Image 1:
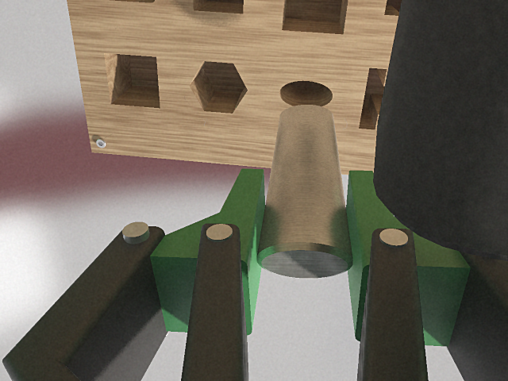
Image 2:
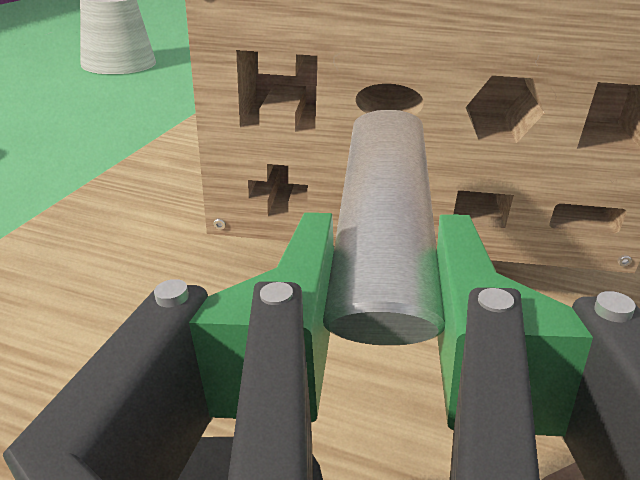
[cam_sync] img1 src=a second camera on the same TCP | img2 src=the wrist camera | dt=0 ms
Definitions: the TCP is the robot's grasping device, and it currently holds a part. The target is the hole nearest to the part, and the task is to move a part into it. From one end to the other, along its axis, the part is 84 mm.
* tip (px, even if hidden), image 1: (306, 116)
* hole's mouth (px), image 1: (305, 94)
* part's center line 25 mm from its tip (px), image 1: (306, 143)
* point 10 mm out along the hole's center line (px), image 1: (305, 103)
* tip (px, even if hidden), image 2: (387, 124)
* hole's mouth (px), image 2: (389, 101)
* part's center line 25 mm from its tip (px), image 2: (387, 163)
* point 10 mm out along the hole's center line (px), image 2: (389, 112)
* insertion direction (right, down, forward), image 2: [0.10, -0.54, 0.83]
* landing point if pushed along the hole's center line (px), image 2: (388, 98)
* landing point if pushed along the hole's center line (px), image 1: (306, 96)
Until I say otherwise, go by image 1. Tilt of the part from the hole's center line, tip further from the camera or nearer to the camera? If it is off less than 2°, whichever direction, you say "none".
none
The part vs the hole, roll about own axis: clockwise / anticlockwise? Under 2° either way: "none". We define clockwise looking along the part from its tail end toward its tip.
anticlockwise
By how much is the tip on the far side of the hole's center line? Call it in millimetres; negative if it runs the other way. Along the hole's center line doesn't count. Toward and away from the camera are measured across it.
+0.9
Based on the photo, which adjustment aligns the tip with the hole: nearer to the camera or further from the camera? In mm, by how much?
0.9 mm nearer
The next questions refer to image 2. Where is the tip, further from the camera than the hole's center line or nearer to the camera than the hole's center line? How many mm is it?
0.9 mm nearer
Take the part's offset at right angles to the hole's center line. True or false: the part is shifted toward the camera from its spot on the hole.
True
